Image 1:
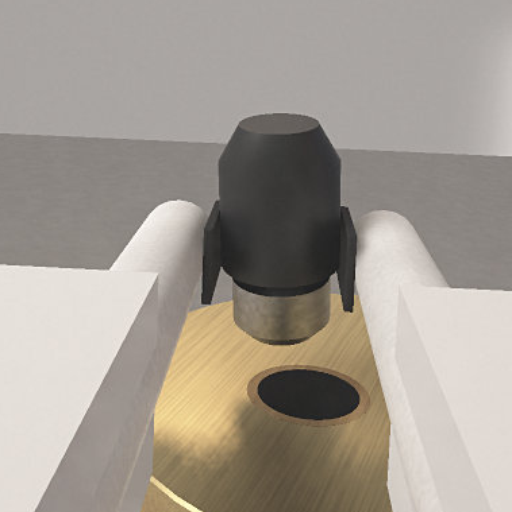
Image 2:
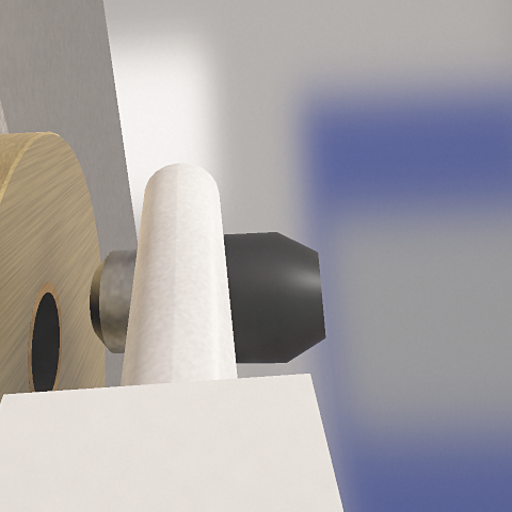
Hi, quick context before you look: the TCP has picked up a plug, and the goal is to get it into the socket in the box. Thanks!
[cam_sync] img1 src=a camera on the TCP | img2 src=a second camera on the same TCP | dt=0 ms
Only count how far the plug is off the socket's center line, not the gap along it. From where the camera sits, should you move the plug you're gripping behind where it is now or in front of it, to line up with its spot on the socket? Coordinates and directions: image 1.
In front

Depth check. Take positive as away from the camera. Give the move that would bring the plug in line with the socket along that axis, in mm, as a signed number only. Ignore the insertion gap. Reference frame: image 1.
-4.8

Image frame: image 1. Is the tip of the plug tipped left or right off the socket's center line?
Right

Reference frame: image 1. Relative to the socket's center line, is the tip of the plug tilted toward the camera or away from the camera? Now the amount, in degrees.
7° away

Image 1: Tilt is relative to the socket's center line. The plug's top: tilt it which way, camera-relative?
Away from the camera.
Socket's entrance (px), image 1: (308, 393)
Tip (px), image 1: (281, 328)
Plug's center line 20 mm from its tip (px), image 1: (280, 230)
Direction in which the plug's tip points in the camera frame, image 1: [0.02, 0.98, 0.22]
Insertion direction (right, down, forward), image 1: [-0.07, 0.99, 0.11]
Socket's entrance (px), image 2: (46, 346)
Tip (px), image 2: (101, 300)
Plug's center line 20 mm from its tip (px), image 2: (205, 297)
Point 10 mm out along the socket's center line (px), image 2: (99, 344)
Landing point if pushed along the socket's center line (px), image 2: (48, 302)
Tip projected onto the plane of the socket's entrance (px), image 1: (277, 378)
